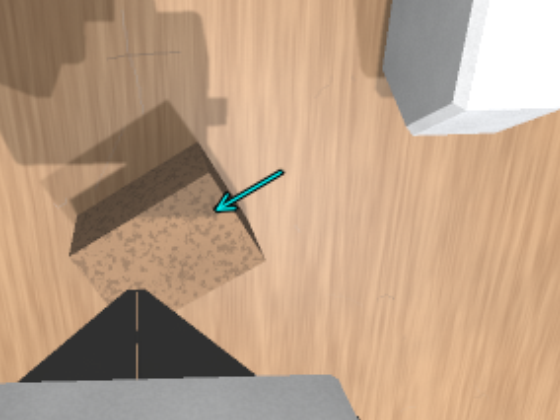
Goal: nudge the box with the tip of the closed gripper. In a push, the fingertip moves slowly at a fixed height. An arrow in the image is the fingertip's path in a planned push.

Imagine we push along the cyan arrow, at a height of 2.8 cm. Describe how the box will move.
It slides along with almost no turn.
